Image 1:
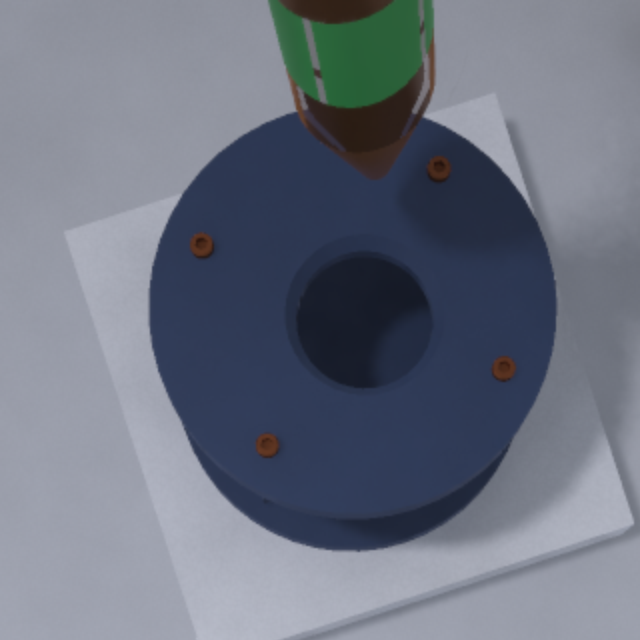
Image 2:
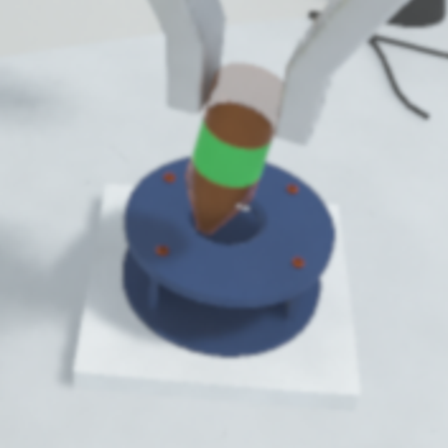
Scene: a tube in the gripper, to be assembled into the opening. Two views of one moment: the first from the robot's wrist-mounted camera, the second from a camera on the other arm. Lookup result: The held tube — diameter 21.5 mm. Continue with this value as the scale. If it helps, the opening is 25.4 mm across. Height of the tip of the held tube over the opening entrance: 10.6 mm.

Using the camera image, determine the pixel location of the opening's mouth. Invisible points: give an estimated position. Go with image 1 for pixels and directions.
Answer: [365, 314]

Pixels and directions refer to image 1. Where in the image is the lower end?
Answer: [375, 164]

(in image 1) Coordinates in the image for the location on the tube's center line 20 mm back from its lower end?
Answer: [363, 76]

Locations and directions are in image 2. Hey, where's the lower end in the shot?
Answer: [205, 228]

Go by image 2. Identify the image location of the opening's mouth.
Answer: [225, 215]

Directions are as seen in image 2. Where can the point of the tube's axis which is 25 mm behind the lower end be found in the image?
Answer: [224, 171]

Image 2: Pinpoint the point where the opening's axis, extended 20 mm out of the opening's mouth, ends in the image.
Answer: [232, 171]

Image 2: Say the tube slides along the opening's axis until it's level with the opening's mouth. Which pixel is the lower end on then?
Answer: [202, 251]

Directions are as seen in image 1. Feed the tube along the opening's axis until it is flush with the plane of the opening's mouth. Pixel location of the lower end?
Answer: [373, 202]

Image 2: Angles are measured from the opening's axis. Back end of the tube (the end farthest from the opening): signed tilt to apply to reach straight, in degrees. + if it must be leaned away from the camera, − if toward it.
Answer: 2°

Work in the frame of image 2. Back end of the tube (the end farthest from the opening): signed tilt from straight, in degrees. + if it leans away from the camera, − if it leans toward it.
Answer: -2°

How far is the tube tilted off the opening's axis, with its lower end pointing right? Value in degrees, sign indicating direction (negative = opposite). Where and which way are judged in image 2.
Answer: -8

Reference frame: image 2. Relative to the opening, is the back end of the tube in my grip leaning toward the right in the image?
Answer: Yes

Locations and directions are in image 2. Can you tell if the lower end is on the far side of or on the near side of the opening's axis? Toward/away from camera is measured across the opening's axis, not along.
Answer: Near side

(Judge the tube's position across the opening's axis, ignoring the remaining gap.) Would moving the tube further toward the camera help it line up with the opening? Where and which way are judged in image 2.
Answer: No

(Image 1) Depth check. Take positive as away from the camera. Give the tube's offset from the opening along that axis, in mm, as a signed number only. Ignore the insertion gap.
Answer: +20

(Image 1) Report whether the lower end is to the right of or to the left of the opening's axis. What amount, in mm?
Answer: 0 mm

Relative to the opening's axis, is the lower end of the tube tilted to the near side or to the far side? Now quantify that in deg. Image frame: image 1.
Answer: 1 deg to the far side
